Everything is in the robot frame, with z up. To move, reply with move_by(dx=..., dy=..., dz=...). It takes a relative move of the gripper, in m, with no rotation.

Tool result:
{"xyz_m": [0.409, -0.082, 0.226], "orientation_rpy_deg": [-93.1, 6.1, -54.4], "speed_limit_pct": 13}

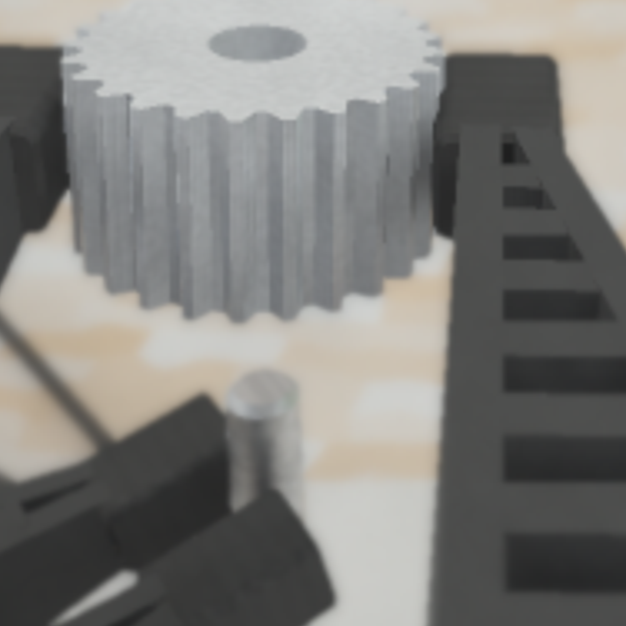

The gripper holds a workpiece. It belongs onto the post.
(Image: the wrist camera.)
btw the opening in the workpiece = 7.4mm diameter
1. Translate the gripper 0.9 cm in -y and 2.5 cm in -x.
move_by(dx=-0.025, dy=-0.009, dz=0.000)
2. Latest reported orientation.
[-93.1, 6.1, -54.4]
